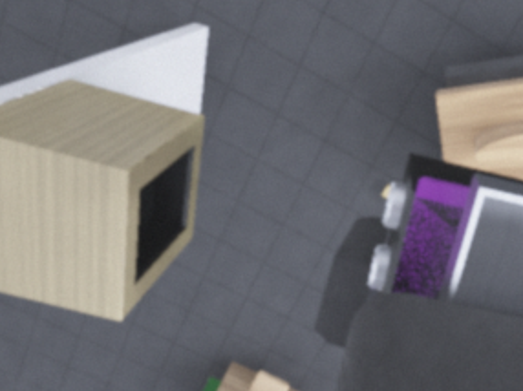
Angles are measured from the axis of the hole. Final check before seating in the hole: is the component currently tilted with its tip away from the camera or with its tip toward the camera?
It is tilted with its tip 2.9° away from the camera.
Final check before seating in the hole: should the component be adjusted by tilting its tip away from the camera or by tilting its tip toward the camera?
It should be adjusted by tilting its tip 2.9° toward the camera.
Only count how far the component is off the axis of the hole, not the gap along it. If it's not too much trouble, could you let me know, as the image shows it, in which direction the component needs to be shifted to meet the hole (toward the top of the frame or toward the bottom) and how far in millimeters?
Toward the top of the frame, 3.4 mm
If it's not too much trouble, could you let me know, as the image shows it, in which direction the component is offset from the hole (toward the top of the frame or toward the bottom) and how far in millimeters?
Toward the bottom of the frame, 3.4 mm
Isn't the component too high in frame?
No
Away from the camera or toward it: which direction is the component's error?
Toward the camera.
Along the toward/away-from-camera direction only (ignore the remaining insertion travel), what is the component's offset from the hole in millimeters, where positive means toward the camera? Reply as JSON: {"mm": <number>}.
{"mm": 15.1}
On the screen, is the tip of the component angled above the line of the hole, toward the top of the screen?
Yes
